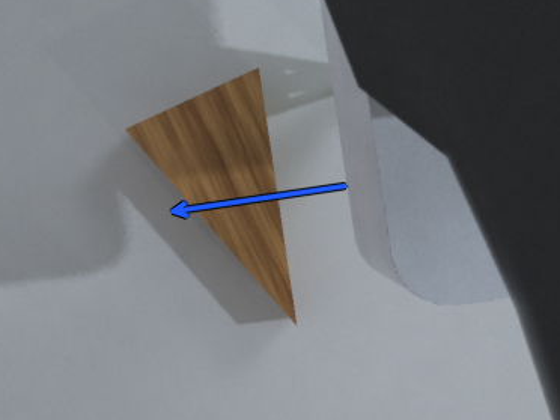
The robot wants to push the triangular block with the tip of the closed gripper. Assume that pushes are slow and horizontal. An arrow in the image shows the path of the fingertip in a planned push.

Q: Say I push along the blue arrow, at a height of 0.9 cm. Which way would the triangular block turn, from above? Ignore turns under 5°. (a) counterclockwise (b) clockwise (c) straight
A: b
